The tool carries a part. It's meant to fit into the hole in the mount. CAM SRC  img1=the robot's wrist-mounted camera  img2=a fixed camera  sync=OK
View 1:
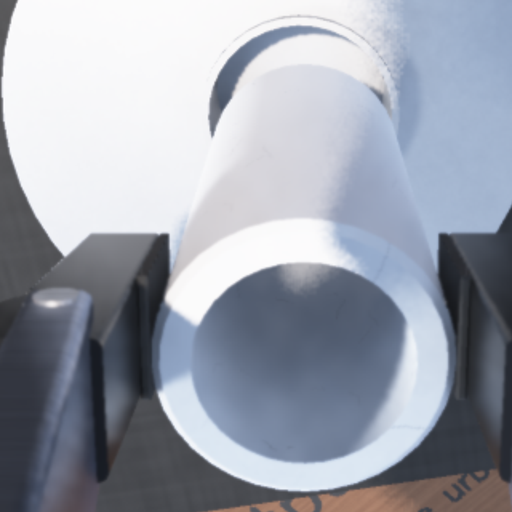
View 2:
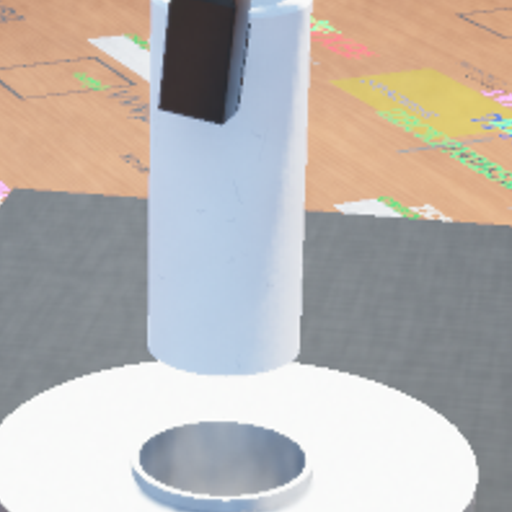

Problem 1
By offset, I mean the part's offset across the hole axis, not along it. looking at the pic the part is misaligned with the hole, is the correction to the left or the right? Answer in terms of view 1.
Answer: to the left
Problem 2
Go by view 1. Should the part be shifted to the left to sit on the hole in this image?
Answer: Yes
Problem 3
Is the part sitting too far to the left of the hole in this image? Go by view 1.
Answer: No
